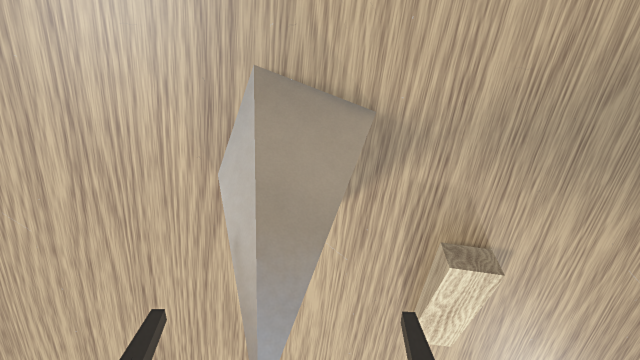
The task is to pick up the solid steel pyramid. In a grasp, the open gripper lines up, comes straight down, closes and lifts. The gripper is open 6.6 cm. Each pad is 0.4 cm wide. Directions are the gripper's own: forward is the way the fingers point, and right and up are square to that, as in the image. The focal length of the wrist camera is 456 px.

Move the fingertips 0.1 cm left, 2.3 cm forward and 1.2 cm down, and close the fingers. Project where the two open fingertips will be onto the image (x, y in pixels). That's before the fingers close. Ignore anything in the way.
(188, 288) and (384, 291)

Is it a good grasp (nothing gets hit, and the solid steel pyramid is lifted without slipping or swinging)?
No
